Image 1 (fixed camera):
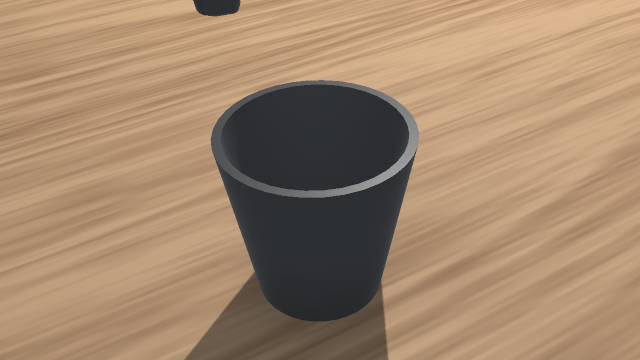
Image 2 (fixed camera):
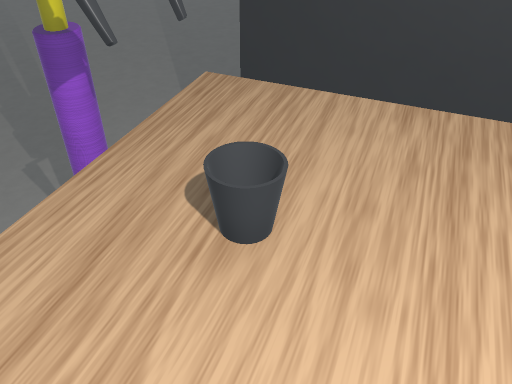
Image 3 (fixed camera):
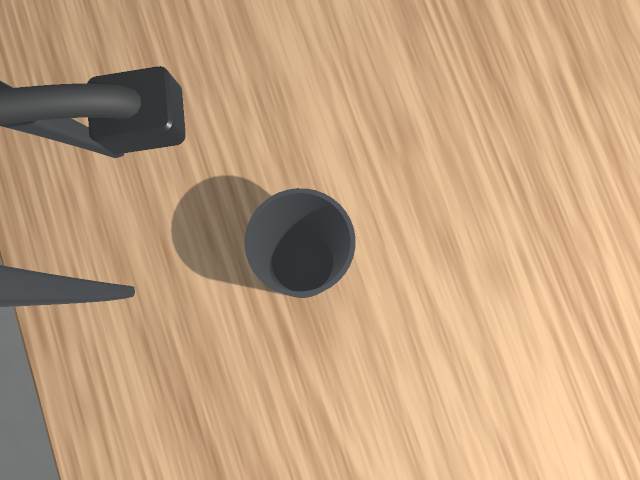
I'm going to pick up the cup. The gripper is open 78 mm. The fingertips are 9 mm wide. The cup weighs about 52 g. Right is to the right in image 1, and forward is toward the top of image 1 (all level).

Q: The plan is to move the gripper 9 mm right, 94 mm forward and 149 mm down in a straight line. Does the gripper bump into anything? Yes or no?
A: Yes
